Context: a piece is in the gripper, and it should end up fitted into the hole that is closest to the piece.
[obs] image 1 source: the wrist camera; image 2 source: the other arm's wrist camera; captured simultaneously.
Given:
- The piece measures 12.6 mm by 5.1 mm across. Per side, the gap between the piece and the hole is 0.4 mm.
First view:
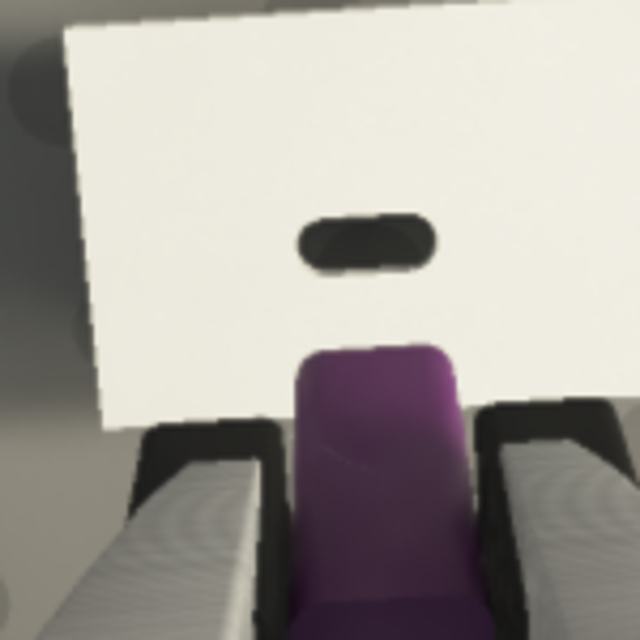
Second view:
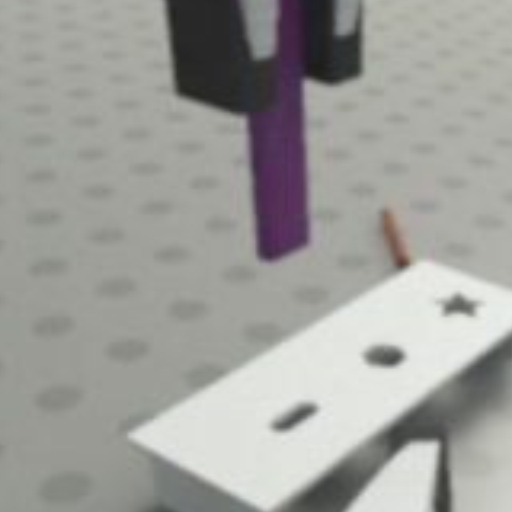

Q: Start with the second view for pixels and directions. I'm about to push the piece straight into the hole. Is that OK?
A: Yes. It's lined up and straight, so slide it straight in.
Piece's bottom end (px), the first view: [374, 377]
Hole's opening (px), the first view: [366, 245]
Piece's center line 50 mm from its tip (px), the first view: [391, 634]
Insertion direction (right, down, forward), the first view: [-0.01, -0.33, 0.94]
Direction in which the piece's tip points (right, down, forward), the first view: [-0.01, -0.32, 0.95]
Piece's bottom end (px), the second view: [284, 249]
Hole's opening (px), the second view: [294, 416]
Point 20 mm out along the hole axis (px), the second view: [290, 337]
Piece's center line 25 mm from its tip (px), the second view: [276, 121]
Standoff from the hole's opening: 40 mm
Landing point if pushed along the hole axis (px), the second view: [293, 416]
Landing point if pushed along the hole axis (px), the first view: [366, 241]
